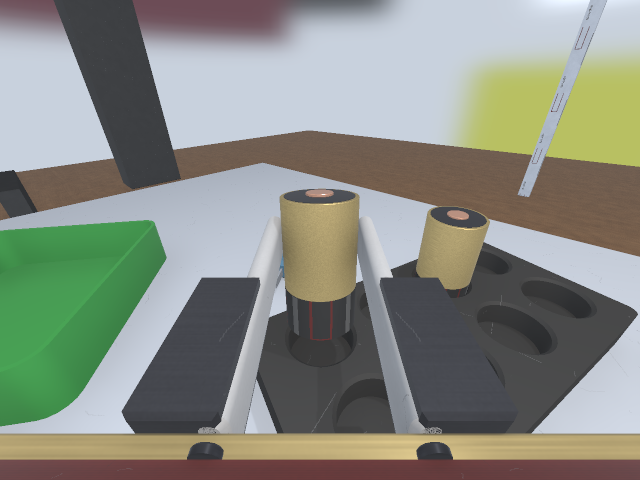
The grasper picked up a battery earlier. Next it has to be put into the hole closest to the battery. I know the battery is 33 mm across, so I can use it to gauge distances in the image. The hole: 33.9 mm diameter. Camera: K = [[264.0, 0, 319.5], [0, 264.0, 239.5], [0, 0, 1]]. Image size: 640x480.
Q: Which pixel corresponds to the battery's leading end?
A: (320, 317)
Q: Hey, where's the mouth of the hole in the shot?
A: (320, 334)
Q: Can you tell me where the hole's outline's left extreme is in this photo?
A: (288, 335)
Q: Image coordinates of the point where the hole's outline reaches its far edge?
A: (320, 310)
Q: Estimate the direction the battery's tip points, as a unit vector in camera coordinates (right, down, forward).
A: [0.01, 0.94, 0.35]
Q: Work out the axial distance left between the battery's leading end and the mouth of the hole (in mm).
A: 12 mm
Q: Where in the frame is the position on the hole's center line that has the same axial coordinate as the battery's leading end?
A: (320, 317)
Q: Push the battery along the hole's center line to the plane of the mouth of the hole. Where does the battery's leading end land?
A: (320, 334)
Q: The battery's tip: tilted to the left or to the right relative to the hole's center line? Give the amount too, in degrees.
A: Left, 0.1°
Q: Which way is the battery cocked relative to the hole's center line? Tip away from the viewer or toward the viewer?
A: Toward
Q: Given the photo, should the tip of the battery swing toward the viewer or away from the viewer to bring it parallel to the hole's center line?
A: Away
